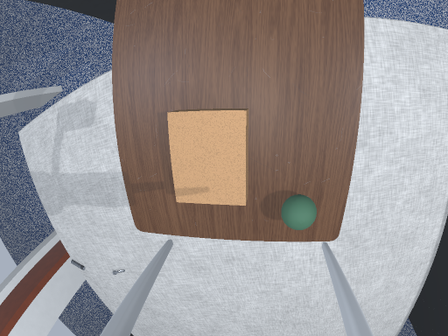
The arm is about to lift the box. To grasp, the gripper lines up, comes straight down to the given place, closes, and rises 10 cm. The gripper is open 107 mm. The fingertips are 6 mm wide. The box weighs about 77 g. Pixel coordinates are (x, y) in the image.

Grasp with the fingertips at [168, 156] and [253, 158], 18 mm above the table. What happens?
It's held firmly, and lifts cleanly.
